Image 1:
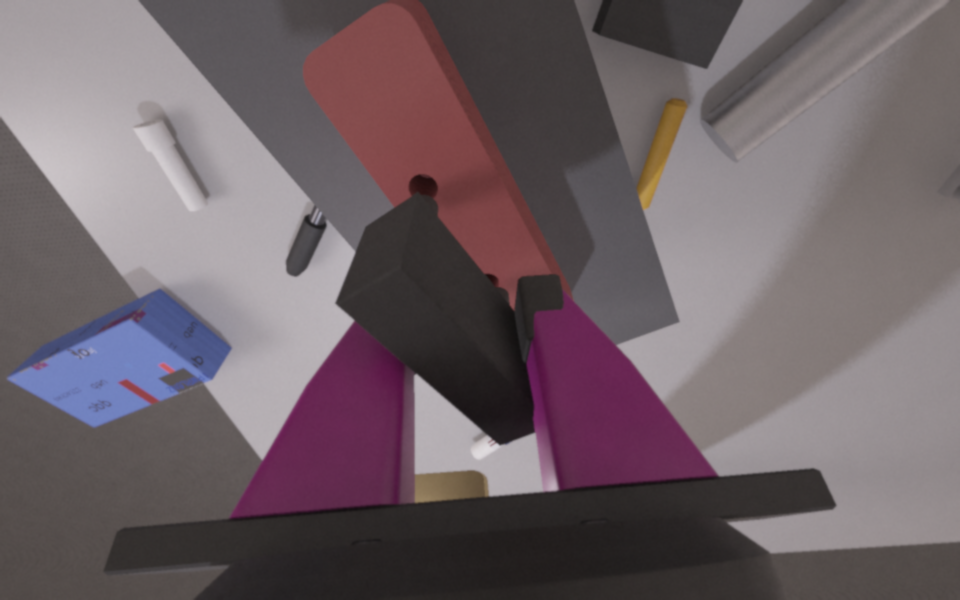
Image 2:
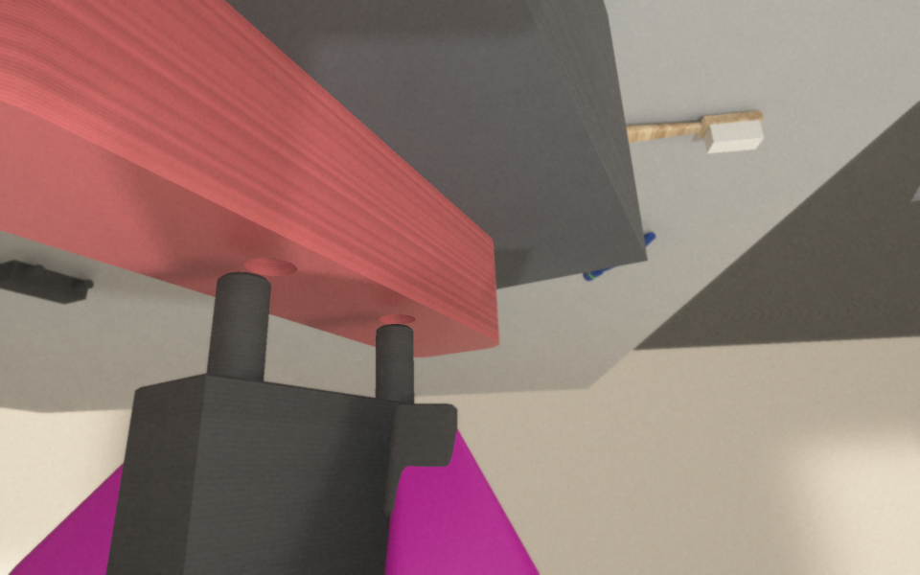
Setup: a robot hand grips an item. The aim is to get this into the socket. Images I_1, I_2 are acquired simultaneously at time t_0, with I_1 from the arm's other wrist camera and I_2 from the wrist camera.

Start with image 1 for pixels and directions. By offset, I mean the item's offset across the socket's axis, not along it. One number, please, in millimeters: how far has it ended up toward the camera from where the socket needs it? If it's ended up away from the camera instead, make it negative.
-3 mm
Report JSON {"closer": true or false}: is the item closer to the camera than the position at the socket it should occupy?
{"closer": false}
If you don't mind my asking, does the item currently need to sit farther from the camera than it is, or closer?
closer
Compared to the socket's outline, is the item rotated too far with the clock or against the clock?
against
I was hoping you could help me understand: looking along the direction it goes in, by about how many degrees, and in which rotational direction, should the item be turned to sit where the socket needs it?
5° clockwise
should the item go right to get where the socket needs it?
no
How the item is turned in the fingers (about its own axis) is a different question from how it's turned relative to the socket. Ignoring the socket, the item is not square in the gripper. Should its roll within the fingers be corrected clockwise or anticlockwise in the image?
Clockwise
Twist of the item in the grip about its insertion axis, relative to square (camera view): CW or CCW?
CCW
